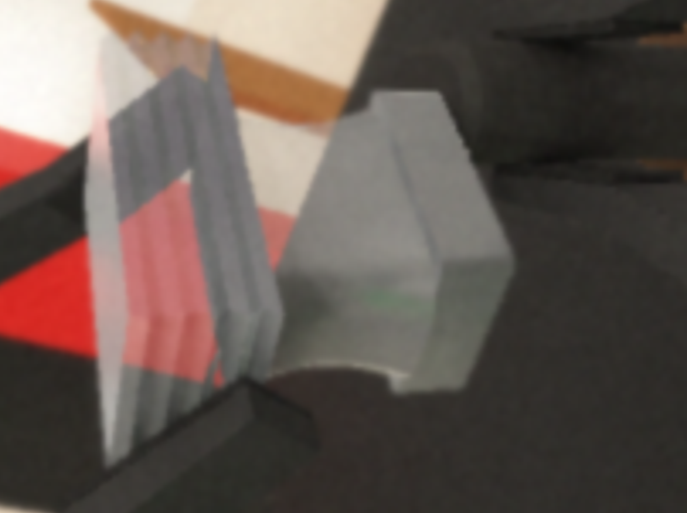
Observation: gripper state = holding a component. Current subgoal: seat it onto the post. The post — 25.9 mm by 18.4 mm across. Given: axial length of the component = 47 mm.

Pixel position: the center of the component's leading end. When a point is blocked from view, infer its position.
(450, 236)

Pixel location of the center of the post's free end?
(424, 102)

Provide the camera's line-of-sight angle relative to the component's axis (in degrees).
67 deg

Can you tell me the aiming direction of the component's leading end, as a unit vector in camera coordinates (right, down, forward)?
[0.96, 0.01, 0.27]

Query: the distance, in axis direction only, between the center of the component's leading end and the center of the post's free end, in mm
4 mm

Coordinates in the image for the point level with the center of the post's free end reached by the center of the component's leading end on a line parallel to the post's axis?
(476, 234)

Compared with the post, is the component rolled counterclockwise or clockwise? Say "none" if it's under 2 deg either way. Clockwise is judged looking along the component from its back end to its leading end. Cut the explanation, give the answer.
clockwise

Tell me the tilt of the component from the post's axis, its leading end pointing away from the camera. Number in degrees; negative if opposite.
-7

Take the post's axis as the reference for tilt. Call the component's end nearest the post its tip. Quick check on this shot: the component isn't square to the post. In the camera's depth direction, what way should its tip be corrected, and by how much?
Away from the camera, 7°

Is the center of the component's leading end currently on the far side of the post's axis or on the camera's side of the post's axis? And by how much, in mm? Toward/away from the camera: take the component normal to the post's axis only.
camera's side, 13 mm

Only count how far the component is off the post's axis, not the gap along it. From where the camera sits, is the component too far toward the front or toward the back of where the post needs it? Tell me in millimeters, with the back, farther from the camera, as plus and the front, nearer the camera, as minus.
-13 mm
